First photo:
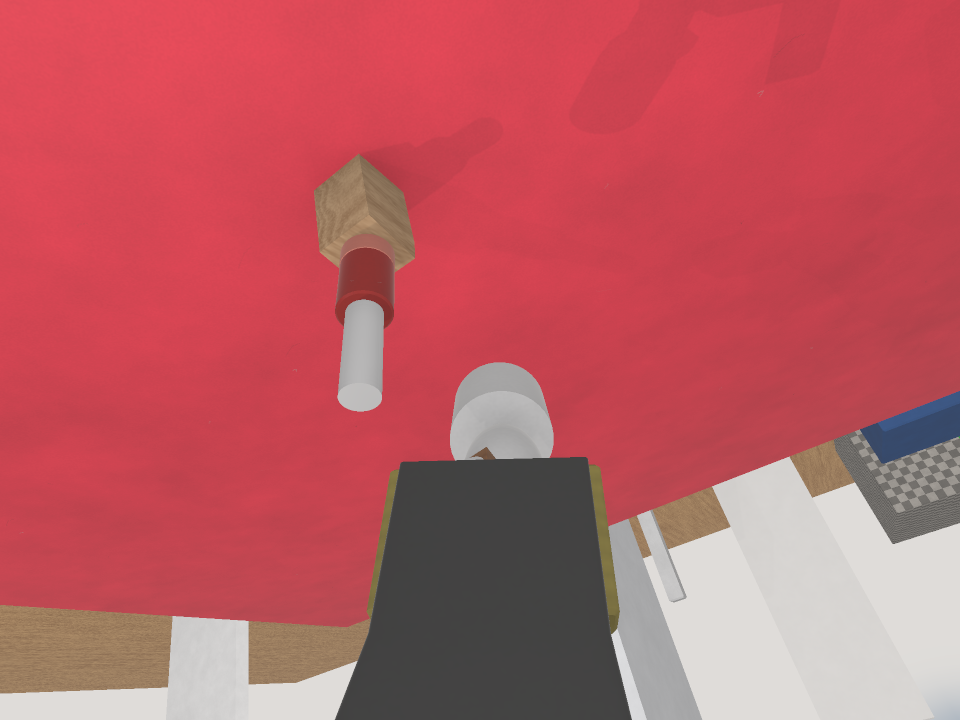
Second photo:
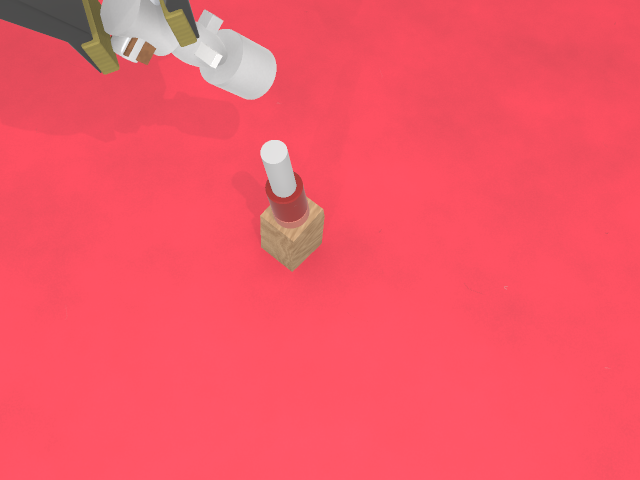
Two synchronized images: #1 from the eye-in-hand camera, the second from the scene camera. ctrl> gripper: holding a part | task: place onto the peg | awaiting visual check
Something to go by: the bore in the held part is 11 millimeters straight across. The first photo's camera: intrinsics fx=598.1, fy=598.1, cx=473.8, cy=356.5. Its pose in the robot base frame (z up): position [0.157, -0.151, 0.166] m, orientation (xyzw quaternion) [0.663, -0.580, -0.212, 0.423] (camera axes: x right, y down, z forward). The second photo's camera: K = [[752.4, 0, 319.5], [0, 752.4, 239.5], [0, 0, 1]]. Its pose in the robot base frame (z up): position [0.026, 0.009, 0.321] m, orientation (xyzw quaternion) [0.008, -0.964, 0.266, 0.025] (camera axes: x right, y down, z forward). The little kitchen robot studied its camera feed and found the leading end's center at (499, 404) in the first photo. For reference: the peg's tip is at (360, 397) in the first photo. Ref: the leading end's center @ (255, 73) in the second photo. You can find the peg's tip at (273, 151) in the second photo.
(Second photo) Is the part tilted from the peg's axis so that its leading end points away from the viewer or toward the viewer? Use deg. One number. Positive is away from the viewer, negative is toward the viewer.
4.6
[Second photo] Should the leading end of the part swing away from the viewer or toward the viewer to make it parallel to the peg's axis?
Toward
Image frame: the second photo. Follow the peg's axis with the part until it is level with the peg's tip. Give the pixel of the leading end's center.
(257, 81)
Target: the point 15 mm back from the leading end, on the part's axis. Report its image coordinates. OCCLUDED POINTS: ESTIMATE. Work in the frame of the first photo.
(500, 428)
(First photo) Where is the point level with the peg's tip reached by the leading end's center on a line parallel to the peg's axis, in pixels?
(496, 387)
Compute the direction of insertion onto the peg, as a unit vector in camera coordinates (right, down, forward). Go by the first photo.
[-0.09, -0.71, 0.69]
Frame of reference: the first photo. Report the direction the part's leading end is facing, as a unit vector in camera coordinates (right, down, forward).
[0.02, -0.27, 0.96]
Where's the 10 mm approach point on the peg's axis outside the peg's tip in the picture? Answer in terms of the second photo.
(270, 139)
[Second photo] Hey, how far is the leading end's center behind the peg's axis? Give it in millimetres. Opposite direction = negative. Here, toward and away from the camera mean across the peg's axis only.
33.4
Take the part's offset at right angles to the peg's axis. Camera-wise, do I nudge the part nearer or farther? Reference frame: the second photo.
nearer
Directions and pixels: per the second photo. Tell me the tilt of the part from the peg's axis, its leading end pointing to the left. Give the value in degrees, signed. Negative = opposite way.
-30.5
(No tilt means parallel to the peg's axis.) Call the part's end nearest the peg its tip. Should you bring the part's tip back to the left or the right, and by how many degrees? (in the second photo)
The left, 30.5°
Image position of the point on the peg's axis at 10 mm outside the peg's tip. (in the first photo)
(358, 430)
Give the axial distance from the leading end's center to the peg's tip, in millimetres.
5.4 mm
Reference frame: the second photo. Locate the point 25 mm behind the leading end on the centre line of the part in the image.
(213, 53)
